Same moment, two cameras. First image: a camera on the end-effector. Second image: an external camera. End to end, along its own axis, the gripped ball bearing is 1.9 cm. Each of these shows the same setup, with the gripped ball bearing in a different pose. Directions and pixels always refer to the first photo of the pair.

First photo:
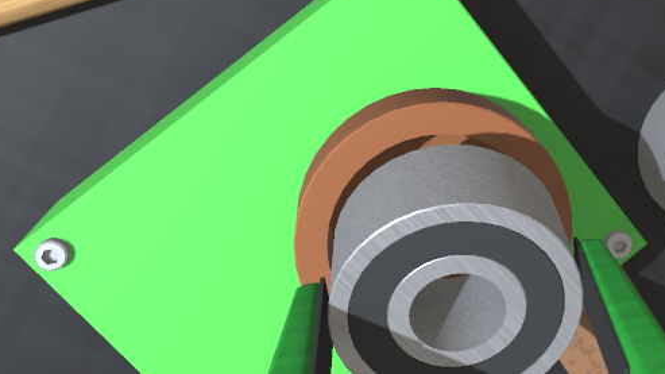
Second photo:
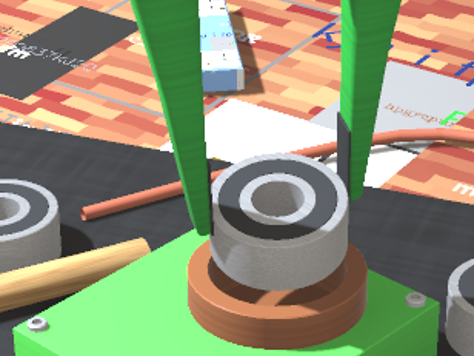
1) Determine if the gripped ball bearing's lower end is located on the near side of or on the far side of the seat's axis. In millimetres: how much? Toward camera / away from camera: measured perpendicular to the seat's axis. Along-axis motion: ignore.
2.4 mm to the near side
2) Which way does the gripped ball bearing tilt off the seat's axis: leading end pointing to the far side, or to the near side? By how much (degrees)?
11° to the near side

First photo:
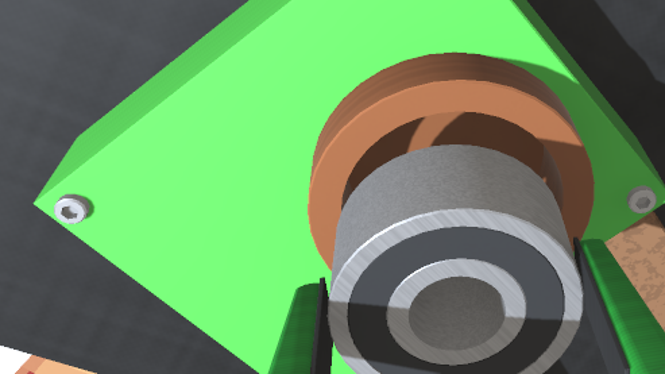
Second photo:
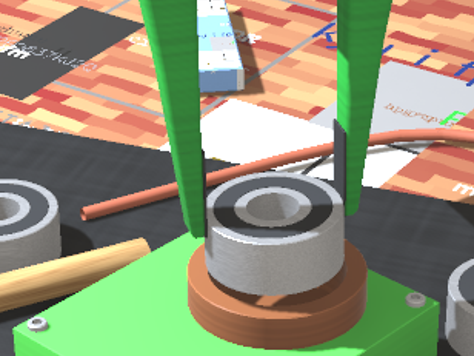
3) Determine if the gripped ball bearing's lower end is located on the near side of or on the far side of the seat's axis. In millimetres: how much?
2.7 mm to the far side
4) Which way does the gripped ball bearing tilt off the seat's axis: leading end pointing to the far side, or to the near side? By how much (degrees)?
0°

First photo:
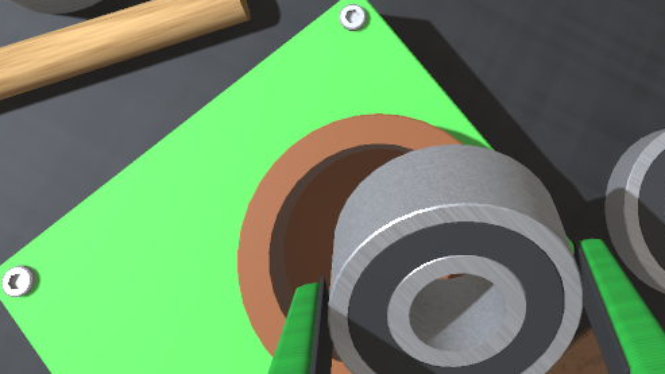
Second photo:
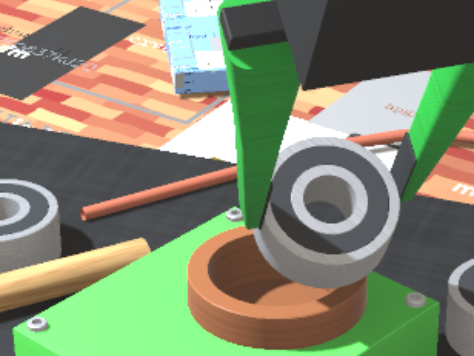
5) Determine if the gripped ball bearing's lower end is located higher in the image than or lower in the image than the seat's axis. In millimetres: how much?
2.3 mm higher
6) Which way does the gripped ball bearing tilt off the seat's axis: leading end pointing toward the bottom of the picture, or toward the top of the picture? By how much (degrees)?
34° up

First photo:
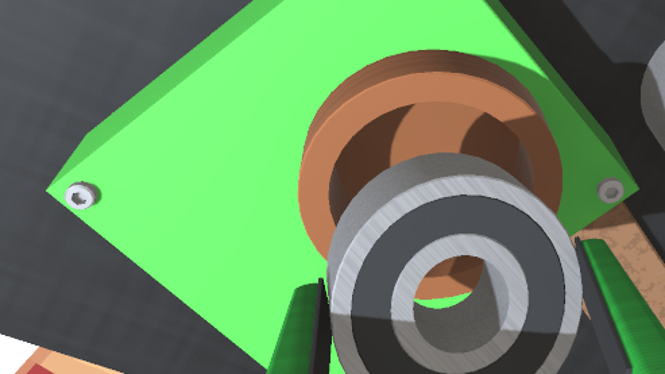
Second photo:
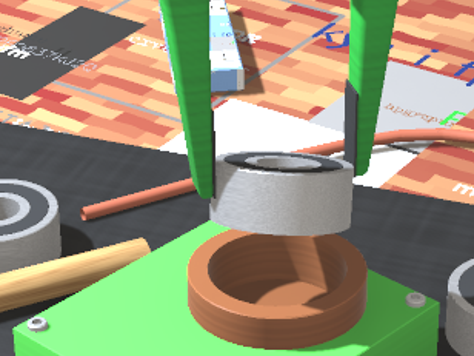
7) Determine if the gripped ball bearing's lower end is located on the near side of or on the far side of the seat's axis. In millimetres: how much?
3.3 mm to the far side
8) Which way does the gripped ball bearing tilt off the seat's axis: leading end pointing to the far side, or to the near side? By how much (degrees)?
18° to the far side

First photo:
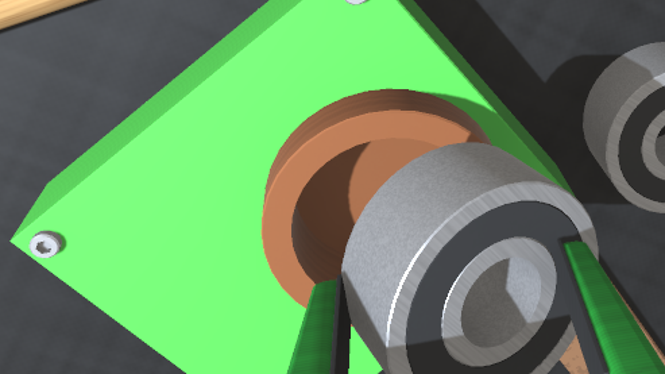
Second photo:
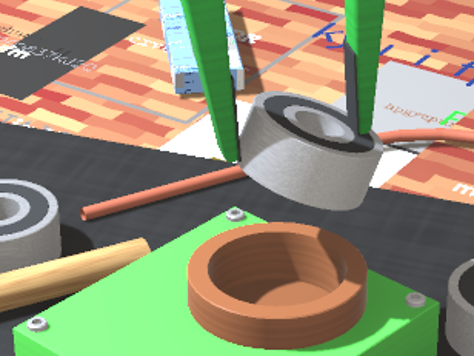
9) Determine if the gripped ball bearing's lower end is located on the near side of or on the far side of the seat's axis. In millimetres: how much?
9.8 mm to the near side
